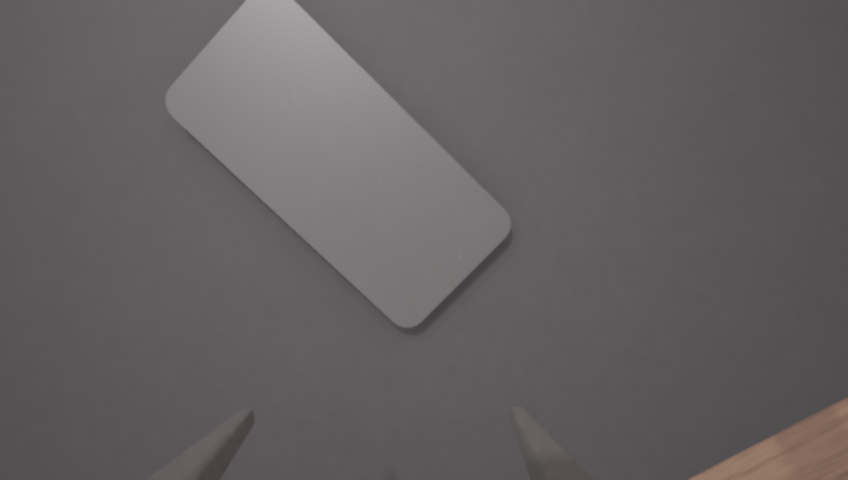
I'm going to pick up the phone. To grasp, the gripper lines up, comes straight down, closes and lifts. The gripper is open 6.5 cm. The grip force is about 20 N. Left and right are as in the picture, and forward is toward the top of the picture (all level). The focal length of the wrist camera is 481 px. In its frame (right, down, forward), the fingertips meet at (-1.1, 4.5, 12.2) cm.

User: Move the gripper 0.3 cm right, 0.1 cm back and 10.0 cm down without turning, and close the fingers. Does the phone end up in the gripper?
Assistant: No
